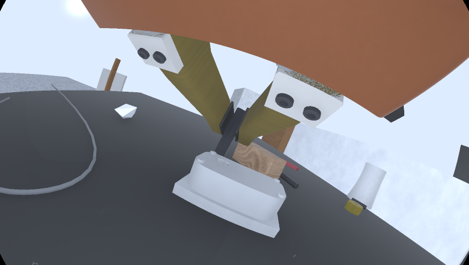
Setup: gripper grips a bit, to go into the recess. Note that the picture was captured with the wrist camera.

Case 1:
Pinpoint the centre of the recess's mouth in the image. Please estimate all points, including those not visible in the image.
[222, 161]
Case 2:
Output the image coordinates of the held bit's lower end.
[219, 153]
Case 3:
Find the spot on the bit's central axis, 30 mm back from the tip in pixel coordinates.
[238, 118]
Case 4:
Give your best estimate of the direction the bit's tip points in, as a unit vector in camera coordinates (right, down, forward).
[-0.47, 0.88, 0.12]
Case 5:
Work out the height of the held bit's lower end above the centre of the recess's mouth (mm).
5 mm
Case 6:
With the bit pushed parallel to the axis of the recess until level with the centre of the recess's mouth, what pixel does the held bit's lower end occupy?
[217, 159]
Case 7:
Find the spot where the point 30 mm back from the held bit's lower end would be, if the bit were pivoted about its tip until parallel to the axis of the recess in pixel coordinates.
[234, 116]
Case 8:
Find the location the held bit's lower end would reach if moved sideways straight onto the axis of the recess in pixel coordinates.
[225, 156]
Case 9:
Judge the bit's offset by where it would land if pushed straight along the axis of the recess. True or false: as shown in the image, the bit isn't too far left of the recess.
False
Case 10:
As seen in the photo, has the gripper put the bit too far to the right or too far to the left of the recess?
It has put it too far to the left.
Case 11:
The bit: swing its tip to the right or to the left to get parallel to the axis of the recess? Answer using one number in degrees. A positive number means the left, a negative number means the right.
-5
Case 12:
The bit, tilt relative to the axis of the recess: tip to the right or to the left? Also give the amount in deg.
left, 5°
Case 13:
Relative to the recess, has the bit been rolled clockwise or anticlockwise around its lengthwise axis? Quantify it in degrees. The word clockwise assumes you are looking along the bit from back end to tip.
Can't tell exactly from this view: probably between 6° clockwise and 32° anticlockwise. A closer look or another angle would help.
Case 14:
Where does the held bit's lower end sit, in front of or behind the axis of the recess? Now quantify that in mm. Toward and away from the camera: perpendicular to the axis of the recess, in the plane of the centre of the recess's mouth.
Unclear from this view: probably between 7 mm in front and 4 mm behind. A closer look or another angle would help.
